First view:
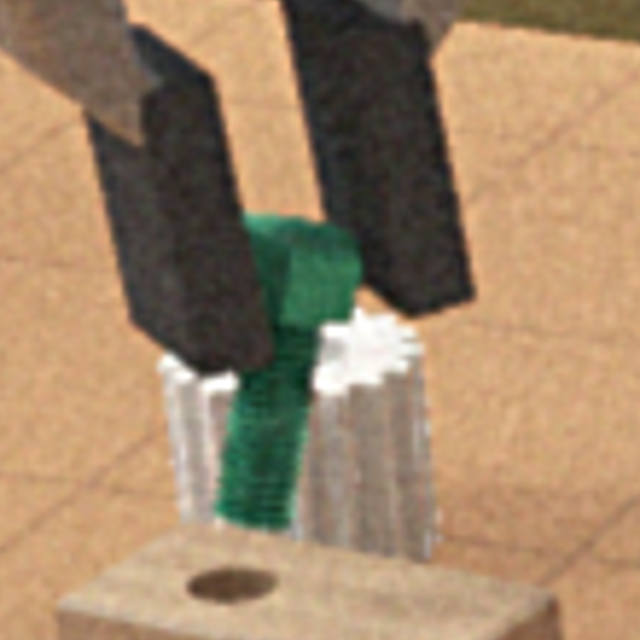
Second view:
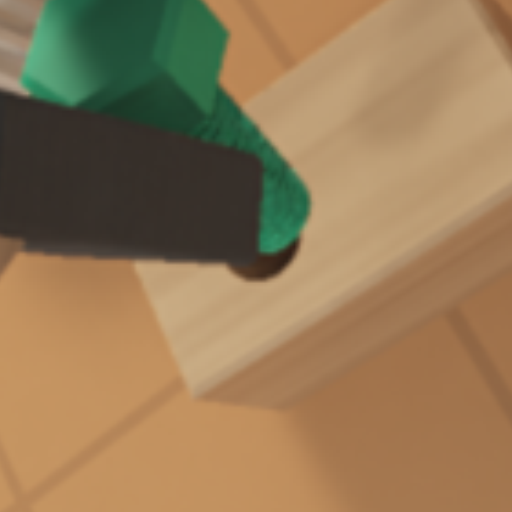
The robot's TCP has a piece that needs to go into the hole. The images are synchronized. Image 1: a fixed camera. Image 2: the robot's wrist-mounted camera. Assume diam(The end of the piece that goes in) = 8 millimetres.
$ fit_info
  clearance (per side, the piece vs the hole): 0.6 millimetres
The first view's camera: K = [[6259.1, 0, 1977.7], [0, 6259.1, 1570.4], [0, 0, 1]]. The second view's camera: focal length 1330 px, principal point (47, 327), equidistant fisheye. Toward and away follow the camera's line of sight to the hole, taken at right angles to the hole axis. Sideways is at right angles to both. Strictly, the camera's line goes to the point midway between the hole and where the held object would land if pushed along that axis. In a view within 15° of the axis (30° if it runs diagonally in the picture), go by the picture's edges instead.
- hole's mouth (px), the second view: (259, 234)
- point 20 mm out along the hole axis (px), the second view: (141, 192)
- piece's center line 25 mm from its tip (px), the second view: (125, 57)
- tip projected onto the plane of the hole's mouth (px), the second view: (319, 232)
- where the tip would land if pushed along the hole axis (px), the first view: (262, 606)
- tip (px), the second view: (272, 213)
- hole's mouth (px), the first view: (232, 585)
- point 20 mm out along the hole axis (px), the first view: (209, 394)
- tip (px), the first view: (251, 519)
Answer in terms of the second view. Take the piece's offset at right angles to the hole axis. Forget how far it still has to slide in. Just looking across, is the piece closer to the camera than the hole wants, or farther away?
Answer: closer
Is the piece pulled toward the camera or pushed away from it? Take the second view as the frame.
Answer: pulled
